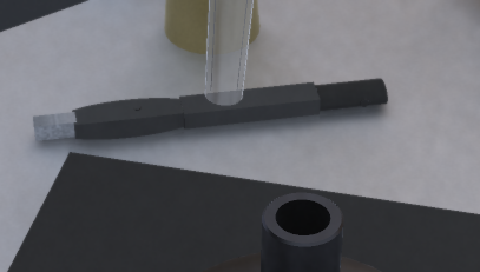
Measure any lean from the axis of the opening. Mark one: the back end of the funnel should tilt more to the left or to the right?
left
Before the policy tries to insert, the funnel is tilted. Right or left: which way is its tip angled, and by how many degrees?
Left, 4 degrees
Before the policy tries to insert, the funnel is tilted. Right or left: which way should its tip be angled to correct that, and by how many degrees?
Right, 4 degrees
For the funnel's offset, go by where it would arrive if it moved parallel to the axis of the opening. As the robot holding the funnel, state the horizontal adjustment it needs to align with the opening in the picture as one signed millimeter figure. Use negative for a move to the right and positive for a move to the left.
-12.3 mm
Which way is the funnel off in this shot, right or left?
It's off to the left.
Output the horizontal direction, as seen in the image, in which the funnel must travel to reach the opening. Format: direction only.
right
